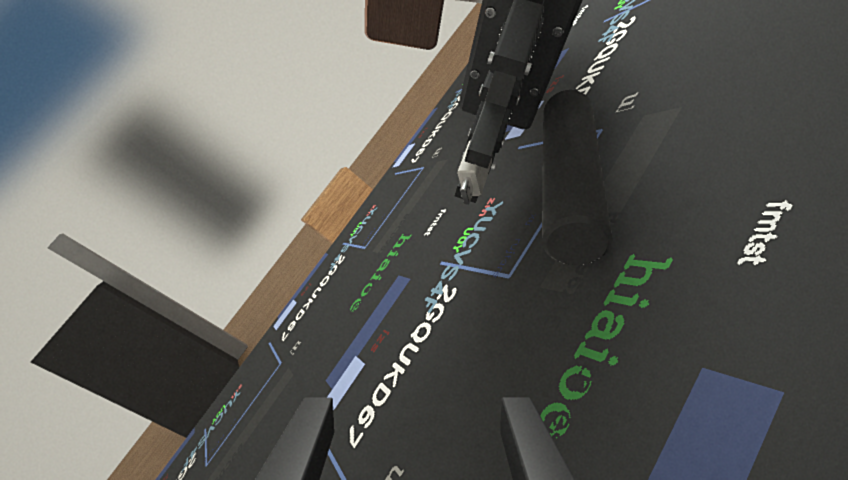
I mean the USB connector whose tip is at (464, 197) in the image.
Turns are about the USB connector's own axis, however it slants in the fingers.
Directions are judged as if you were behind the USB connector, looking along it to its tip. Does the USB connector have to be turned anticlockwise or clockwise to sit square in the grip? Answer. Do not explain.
anticlockwise

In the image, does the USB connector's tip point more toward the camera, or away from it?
toward
